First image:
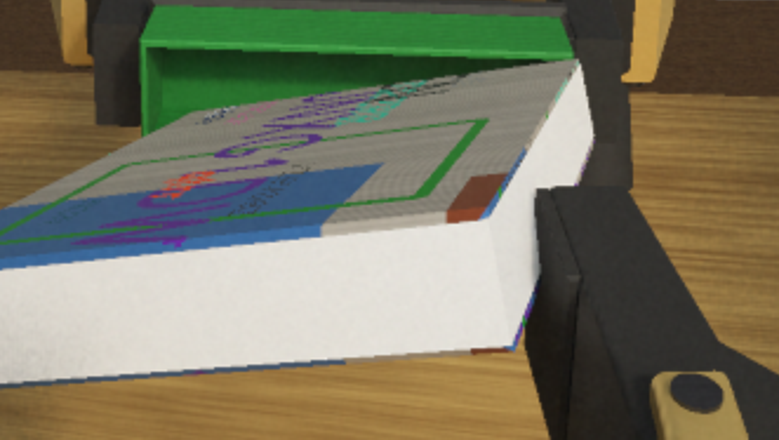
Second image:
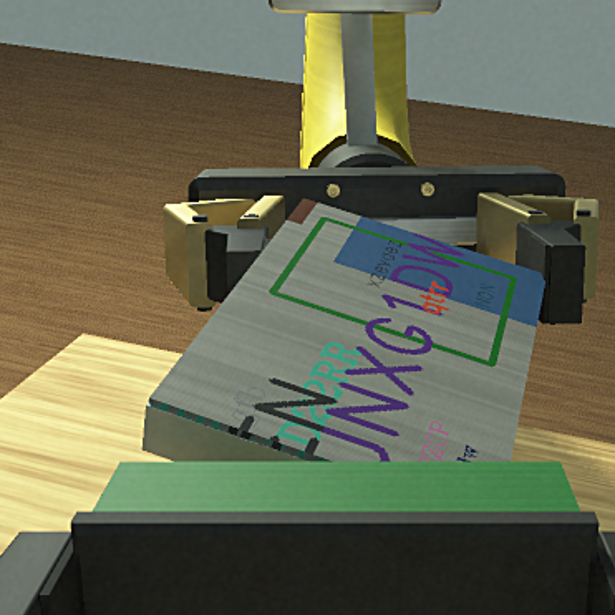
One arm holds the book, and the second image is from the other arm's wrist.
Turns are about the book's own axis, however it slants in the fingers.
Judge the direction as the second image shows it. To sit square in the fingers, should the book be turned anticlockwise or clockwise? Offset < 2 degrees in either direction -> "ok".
anticlockwise

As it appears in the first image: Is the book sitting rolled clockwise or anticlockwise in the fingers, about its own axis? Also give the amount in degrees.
anticlockwise, 11 degrees
